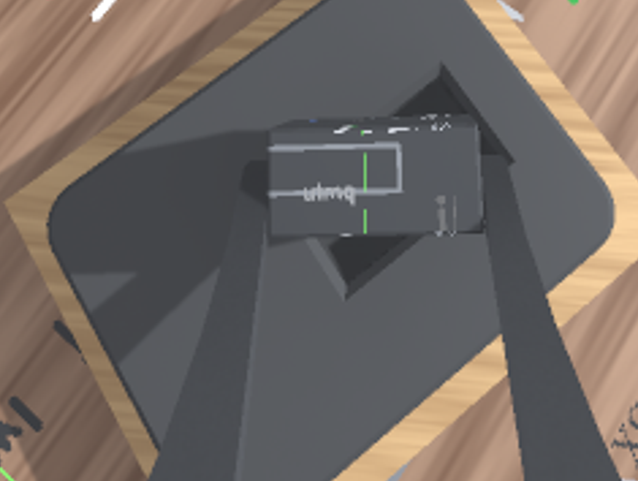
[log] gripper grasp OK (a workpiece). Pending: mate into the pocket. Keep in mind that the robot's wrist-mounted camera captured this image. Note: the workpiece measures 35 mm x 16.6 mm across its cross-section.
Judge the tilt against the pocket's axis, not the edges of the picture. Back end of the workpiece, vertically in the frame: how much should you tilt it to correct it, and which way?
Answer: 7°, up

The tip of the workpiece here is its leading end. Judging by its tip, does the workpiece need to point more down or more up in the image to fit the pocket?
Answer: down

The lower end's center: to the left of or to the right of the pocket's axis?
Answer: left

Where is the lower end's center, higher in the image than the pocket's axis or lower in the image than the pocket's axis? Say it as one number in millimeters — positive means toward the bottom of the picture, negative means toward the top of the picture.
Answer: -2

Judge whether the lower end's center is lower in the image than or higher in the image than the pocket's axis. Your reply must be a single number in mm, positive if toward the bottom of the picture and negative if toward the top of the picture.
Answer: -2

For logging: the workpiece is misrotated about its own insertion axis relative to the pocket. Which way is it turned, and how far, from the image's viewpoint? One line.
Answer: clockwise 35 degrees

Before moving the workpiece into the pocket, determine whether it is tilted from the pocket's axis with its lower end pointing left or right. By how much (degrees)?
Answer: right, 2°

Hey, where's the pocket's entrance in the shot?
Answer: (395, 176)

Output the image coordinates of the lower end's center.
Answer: (382, 161)

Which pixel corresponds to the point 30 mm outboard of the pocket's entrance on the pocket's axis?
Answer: (393, 173)

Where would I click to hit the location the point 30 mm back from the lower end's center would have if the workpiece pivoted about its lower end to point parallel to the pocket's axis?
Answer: (379, 156)

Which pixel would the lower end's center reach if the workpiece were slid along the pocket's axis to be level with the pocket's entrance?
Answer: (383, 162)
